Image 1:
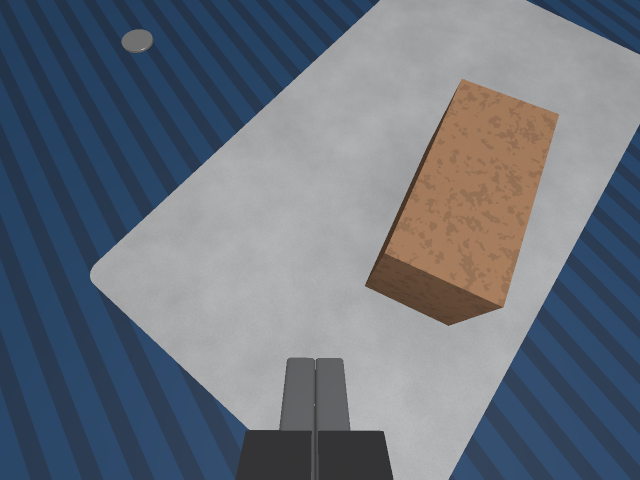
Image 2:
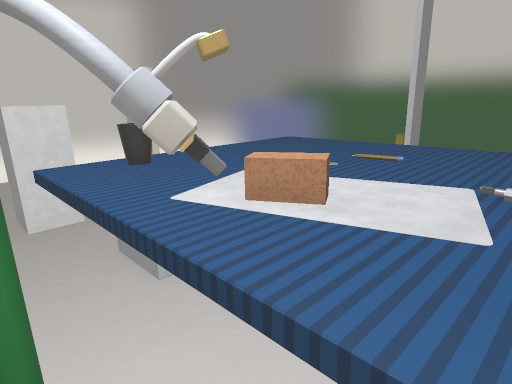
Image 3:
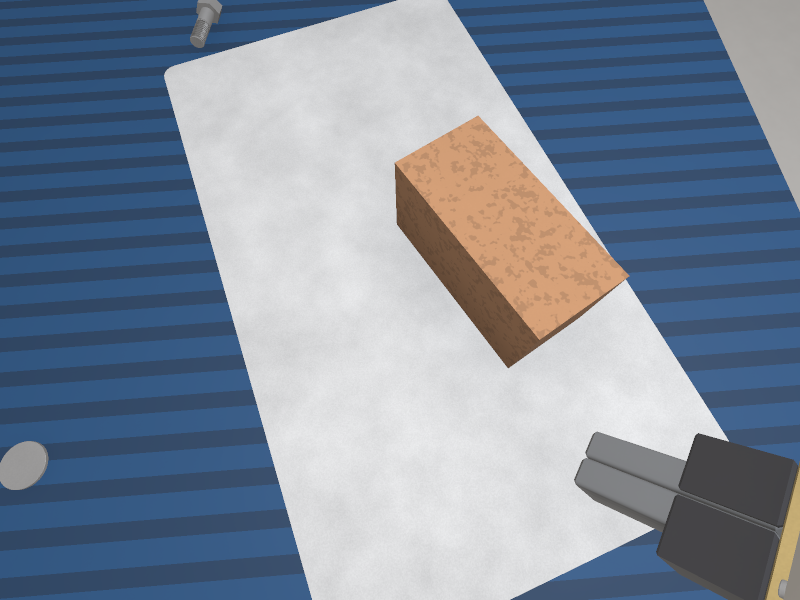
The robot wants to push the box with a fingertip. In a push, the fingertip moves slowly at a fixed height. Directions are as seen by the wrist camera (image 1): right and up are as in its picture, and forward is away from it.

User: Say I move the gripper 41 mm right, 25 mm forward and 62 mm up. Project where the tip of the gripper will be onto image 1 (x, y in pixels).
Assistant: [392, 240]

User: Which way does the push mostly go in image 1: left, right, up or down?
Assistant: up

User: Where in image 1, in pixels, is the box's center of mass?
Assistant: [454, 206]

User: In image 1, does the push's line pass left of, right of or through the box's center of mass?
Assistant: Left of it

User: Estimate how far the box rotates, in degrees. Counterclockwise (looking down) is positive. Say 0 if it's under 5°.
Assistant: -7

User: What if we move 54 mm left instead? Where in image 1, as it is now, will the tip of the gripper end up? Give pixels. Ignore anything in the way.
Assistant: [198, 375]

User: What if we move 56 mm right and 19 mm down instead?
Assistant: [435, 416]

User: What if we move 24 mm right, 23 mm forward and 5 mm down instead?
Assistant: [360, 368]

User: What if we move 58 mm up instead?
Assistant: [314, 249]

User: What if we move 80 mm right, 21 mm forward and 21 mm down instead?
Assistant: [468, 399]

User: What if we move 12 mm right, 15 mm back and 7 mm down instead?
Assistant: [343, 405]
